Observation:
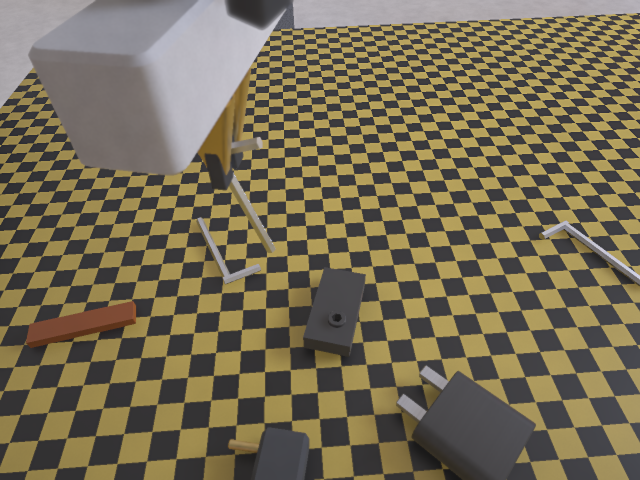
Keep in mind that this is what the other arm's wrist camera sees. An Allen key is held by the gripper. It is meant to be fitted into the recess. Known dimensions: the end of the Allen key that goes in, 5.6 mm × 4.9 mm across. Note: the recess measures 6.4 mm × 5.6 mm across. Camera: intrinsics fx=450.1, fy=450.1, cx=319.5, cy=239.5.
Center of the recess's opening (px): [336, 317]
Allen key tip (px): [271, 250]
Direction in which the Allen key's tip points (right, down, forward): [0.32, 0.70, 0.64]
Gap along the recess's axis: 43 mm
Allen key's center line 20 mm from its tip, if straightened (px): [267, 224]
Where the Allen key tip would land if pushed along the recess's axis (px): [277, 296]
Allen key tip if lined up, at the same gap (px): [337, 272]

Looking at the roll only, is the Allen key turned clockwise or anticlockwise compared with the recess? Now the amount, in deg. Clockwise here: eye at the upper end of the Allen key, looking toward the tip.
Unclear from this view: probably between 1 deg clockwise and 29 deg anticlockwise. I'd look again from closer, or from another side.

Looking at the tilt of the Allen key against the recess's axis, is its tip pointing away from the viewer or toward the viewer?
Toward

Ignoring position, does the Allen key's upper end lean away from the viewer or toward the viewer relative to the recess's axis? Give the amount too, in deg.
Away, 5 deg

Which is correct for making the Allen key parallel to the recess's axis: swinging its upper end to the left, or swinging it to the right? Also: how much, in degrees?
Right, 17 deg

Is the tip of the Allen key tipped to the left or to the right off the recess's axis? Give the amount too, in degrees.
Right, 17 deg

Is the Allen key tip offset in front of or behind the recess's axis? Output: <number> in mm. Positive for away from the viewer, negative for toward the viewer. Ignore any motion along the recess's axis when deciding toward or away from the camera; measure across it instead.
19
